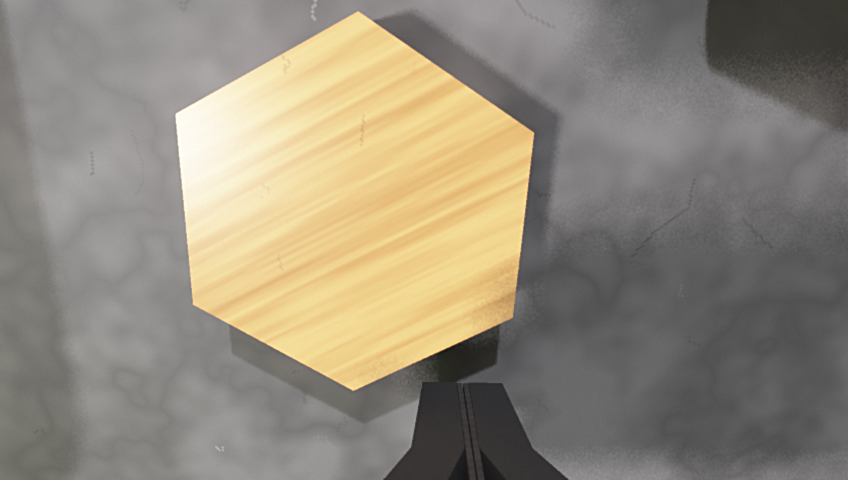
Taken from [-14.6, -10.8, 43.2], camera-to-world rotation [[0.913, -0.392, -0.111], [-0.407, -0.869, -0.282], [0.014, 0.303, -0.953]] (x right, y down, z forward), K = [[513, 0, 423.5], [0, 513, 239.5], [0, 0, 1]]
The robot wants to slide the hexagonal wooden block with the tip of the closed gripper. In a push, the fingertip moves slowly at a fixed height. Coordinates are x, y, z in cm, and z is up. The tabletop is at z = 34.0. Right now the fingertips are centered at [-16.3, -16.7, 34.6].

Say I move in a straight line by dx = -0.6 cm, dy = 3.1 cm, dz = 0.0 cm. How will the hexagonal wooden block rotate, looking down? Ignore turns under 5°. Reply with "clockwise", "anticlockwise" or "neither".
clockwise
